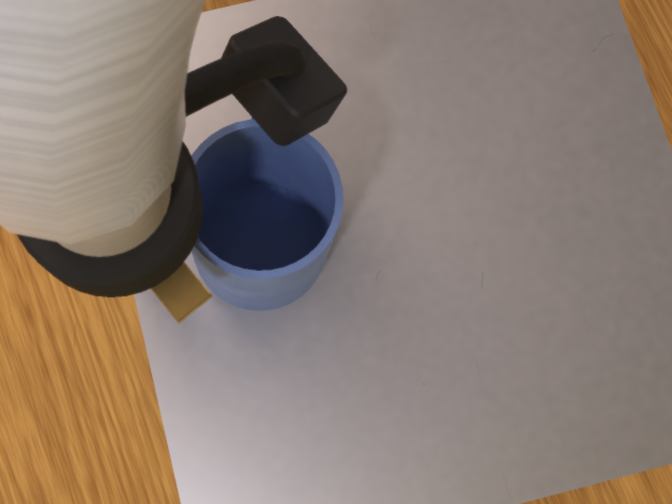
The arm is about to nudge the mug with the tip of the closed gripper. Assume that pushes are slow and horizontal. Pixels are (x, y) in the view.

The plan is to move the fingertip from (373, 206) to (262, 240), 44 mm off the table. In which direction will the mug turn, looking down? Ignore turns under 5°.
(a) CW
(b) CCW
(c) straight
a
